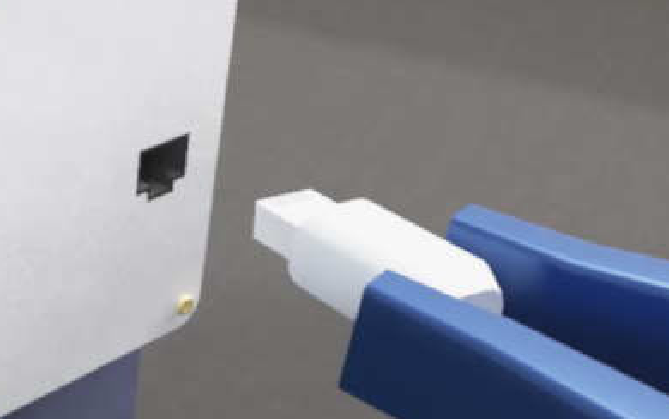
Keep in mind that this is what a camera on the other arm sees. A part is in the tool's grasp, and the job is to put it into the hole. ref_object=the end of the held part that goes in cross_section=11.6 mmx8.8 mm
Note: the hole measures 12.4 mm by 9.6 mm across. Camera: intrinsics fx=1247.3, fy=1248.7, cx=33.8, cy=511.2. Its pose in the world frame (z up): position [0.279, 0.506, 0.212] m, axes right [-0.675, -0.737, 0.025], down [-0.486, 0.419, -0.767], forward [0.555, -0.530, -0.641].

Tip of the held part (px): (280, 213)
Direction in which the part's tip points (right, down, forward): [-0.44, -0.52, 0.74]
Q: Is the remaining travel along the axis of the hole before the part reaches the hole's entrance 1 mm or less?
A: No
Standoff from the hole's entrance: 28.9 mm
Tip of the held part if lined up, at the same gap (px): (280, 217)
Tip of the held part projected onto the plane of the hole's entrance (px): (163, 160)
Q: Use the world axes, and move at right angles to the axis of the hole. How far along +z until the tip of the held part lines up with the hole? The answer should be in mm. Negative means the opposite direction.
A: -0.9
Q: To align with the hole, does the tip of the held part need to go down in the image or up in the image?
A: Down
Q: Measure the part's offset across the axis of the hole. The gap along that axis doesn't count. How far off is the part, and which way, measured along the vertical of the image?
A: 0.7 mm toward the top
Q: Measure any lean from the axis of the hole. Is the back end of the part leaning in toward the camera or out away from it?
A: toward
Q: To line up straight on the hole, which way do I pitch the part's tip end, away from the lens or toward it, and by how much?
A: Toward the lens, 17°
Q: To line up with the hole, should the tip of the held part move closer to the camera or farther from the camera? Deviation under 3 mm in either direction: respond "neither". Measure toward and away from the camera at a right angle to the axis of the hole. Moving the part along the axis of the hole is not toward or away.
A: neither
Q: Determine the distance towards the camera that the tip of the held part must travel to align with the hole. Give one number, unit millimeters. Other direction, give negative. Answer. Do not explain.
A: -0.4
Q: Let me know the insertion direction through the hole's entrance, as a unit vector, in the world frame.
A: [1.00, 0.00, 0.00]
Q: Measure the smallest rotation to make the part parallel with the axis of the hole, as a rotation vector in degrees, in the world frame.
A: [0, -5, 16]
